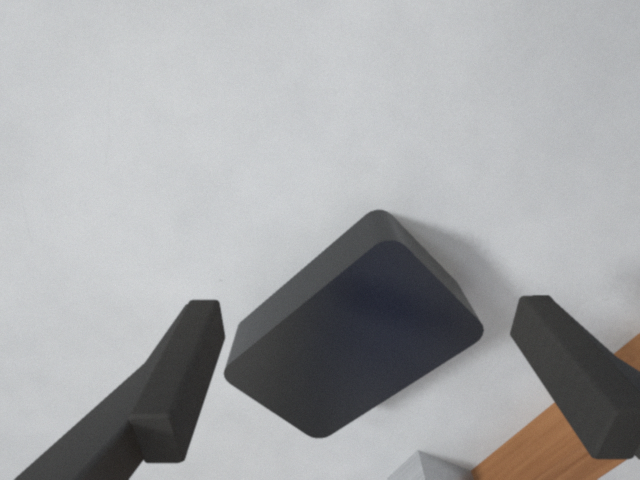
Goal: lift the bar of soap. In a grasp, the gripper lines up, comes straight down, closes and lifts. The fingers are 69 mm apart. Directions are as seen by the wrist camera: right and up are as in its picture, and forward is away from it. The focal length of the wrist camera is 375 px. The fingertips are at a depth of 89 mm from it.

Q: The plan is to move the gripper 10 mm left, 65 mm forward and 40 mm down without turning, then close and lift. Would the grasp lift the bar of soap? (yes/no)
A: no
